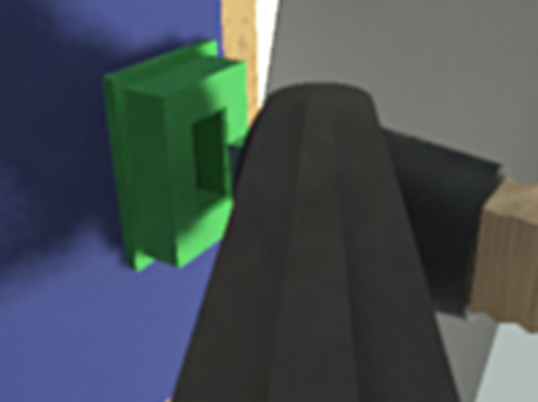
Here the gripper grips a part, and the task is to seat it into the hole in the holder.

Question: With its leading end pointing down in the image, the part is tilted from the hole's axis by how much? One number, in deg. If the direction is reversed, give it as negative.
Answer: -1

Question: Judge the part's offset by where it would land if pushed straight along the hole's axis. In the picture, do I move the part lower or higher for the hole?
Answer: Move it higher in the picture.

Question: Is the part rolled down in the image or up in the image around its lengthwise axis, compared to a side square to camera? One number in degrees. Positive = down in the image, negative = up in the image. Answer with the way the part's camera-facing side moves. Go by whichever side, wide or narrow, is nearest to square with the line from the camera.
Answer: 32

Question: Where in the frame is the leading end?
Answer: [240, 175]

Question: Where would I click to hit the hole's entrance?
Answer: [213, 163]

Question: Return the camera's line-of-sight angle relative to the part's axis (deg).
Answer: 58

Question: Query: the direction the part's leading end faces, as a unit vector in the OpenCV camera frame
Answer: [-0.87, -0.25, 0.43]

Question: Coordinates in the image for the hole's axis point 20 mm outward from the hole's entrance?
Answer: [316, 190]

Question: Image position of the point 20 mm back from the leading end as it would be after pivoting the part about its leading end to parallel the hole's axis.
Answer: [348, 203]

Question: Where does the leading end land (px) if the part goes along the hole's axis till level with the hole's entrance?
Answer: [212, 168]
